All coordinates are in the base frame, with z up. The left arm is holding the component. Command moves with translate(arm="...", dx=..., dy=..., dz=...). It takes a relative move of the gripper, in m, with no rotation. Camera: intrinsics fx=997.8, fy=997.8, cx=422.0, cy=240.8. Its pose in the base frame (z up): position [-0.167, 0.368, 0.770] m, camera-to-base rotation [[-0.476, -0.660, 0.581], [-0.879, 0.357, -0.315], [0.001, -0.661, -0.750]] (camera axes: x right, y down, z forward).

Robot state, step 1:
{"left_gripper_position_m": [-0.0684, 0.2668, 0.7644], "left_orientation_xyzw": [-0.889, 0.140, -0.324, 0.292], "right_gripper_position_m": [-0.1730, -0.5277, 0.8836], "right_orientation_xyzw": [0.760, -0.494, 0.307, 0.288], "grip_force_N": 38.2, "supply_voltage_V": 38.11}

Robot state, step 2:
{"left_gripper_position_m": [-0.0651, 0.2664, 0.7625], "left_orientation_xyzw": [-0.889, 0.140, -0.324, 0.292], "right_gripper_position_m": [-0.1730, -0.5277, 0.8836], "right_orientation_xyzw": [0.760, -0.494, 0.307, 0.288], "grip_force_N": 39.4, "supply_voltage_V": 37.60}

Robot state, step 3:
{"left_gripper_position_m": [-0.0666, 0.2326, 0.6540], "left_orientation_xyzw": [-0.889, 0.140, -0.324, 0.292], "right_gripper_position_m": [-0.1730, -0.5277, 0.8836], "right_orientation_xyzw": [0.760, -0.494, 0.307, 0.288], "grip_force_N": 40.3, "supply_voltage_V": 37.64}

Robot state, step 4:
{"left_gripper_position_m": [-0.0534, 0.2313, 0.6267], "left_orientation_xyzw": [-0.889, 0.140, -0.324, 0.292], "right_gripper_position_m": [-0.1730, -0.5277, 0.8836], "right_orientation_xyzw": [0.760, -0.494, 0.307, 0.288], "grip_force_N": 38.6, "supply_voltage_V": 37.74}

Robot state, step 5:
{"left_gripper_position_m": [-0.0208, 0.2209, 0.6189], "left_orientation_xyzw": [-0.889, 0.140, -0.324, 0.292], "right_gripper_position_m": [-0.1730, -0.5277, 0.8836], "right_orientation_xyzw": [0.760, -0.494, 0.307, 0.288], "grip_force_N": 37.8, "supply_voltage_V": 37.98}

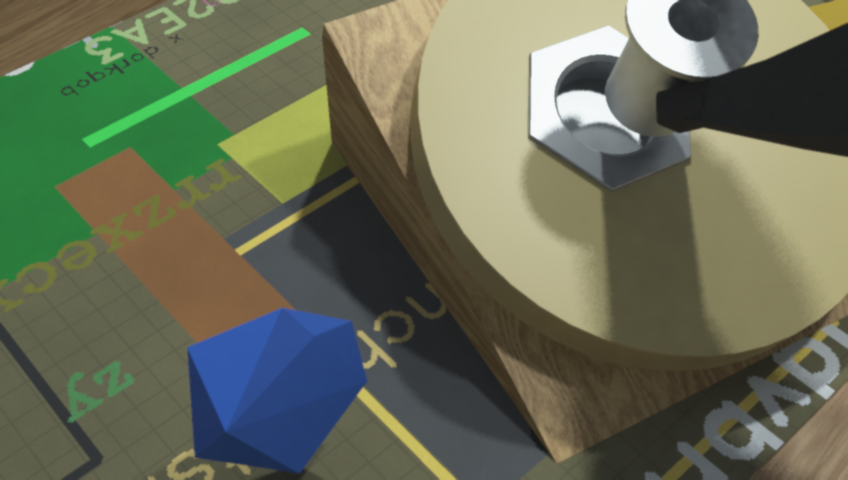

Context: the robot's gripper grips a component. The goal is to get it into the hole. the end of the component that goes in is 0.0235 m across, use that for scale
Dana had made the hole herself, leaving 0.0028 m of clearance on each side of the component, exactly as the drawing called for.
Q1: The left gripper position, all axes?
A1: [-0.0208, 0.2209, 0.6189]
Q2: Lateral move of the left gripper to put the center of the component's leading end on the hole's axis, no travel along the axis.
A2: translate(arm="left", dx=0.0049, dy=0.0059, dz=0.0018)
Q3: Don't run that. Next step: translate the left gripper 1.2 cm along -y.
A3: translate(arm="left", dx=0.0000, dy=-0.0120, dz=0.0000)
